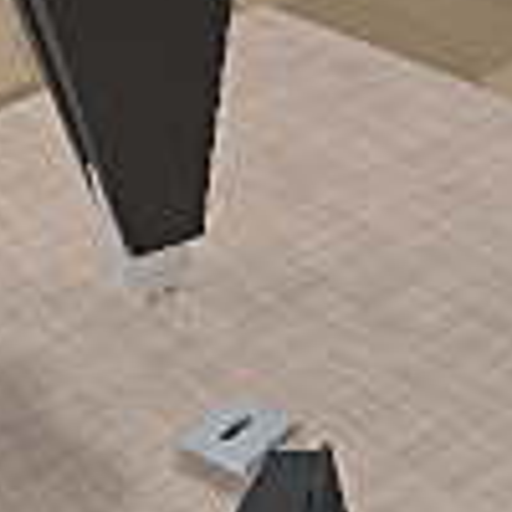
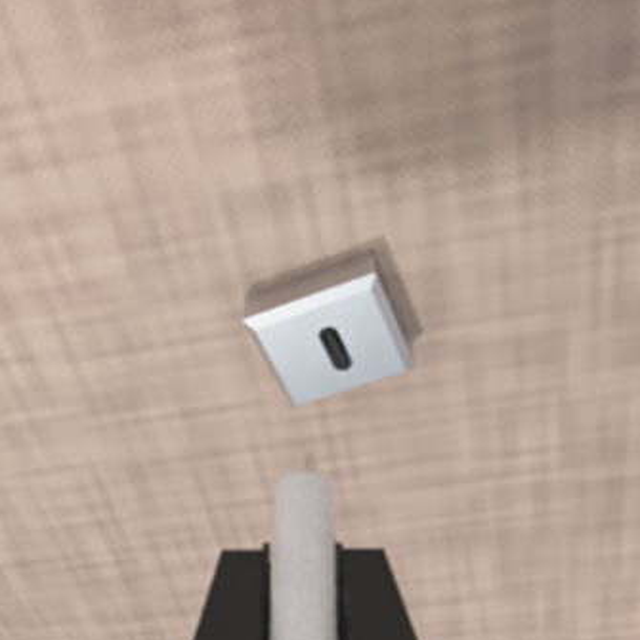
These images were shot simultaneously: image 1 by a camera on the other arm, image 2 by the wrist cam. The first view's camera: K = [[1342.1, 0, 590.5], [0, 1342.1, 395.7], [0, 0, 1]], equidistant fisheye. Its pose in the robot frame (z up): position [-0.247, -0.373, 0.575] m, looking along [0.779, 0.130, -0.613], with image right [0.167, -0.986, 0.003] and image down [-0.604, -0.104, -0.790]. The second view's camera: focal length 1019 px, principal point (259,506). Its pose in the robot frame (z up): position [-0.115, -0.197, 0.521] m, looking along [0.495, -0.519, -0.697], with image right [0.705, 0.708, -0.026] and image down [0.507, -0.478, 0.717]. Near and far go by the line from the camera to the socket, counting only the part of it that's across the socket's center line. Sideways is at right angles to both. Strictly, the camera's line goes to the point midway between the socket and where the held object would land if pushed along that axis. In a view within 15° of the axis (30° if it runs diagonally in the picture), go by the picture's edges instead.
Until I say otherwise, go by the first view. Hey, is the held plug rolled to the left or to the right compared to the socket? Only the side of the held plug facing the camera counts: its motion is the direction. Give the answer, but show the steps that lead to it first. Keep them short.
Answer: Across its tip, its midline runs from (143,312) to (180,296)
Matched to the socket, that would run from (147,315) to (176,293)
So it's rolled about 23° to the left
Answer: Left
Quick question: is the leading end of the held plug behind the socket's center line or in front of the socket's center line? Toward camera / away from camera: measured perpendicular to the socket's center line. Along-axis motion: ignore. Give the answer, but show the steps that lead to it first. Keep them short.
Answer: The first view: tip at (162,304), socket at (235,428)
The second view: tip at (304,476), socket at (335,349)
Let g be the gap along the axis, d the offset away from the first view's camera, and s the offset to the right in the first view
s ≈ -9.8 mm
In the first view it looks 26.9 mm out along the axis: 0.79 g + 0.61 d + 0.01 s = 26.9
In the second view it looks -4.3 mm across the axis (right is positive): 0.94 d - 0.34 s = -4.3
Solving: g = 40.4 mm, d = -8.1 mm
Answer: In front
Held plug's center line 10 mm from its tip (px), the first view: (152,262)
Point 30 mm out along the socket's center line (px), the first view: (213,316)
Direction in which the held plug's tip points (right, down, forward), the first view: [0.01, 0.77, 0.63]
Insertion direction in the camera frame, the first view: [0.00, 0.79, 0.61]
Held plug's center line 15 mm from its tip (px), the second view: (303,568)
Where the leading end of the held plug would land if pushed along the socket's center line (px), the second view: (303,285)
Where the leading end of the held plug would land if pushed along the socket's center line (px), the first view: (197,461)
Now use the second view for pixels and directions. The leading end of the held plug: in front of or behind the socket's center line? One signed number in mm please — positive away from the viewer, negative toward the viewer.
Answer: -11.9
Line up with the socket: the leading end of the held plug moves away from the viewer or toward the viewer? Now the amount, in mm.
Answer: 11.9 mm away
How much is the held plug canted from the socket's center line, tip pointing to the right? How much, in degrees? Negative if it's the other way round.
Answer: 1
